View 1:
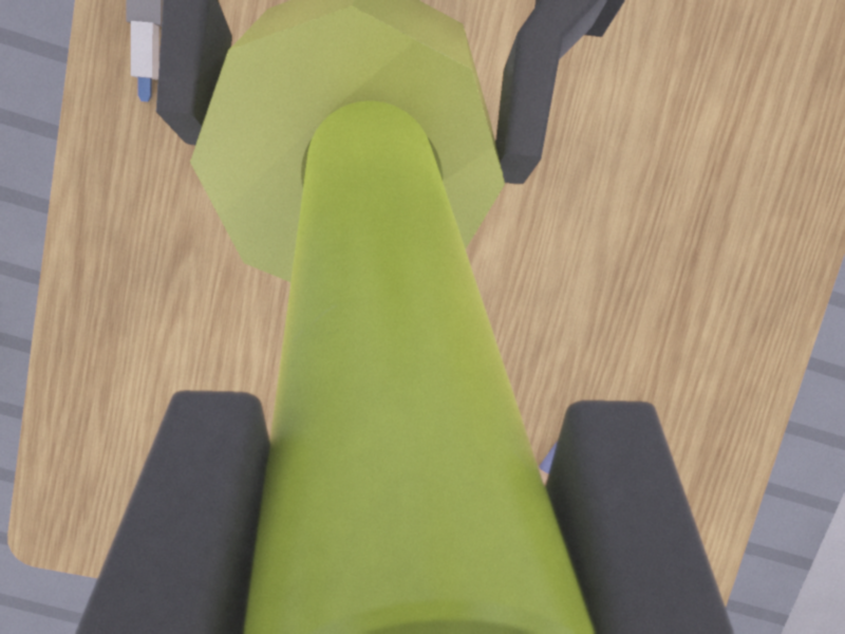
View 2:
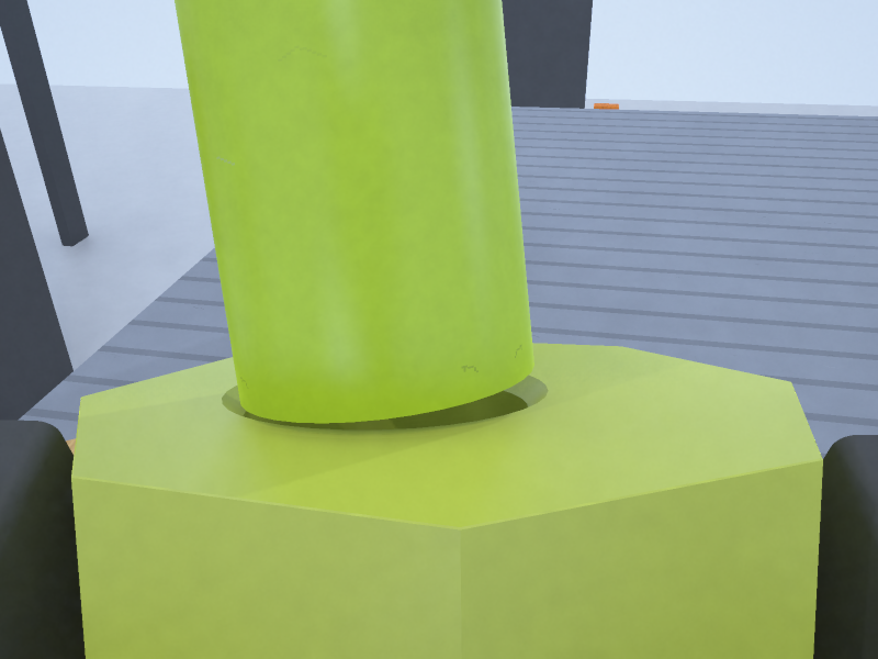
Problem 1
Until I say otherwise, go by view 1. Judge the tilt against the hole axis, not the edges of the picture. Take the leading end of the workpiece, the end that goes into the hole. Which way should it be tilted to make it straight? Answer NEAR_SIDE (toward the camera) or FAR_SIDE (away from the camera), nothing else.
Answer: NEAR_SIDE

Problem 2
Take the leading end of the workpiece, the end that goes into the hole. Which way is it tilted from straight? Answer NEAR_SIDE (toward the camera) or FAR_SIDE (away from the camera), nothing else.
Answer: FAR_SIDE

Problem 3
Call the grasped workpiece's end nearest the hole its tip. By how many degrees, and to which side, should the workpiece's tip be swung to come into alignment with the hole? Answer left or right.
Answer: 5.1 degrees, right

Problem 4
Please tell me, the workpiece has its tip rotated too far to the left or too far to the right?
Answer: Too far to the left.

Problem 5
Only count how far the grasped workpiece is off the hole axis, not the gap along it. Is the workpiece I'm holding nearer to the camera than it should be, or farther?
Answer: It's nearer than it should be.

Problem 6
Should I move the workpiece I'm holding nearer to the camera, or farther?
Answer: I should move it farther.

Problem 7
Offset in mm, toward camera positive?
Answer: 4.0 mm

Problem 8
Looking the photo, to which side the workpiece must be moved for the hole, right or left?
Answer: Right

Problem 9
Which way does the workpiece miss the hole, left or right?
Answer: left
